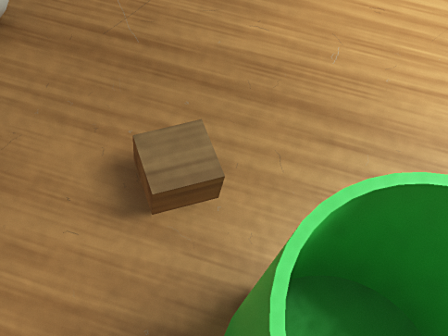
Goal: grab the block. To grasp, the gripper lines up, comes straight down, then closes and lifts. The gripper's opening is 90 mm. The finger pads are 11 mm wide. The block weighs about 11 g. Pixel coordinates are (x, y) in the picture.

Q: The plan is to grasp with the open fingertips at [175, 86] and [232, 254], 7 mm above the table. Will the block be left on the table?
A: No.
